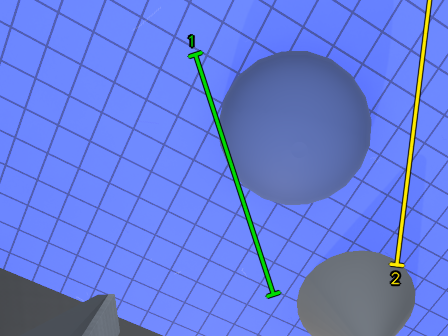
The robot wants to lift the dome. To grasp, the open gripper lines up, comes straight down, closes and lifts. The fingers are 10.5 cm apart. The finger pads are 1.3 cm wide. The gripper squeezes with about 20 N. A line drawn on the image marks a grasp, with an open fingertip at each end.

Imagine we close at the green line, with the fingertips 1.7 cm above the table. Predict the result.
A finger catches its edge, and pushes it aside.
